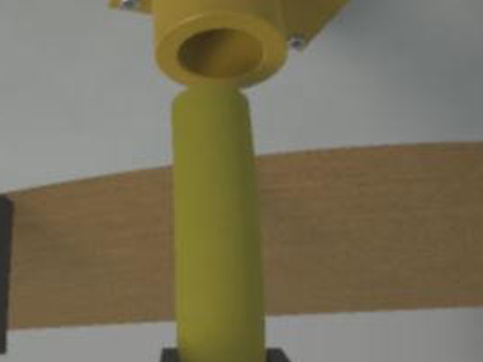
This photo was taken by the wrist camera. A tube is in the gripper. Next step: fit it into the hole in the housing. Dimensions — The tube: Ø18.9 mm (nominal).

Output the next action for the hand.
Move the tube 4 mm to the right and 1 mm nearer to the camera. Then guide it straight in.
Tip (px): [210, 106]
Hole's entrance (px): [221, 56]
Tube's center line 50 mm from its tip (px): [220, 311]
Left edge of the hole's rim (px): [178, 59]
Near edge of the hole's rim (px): [219, 29]
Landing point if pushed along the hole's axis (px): [206, 59]
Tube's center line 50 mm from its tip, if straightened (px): [220, 311]
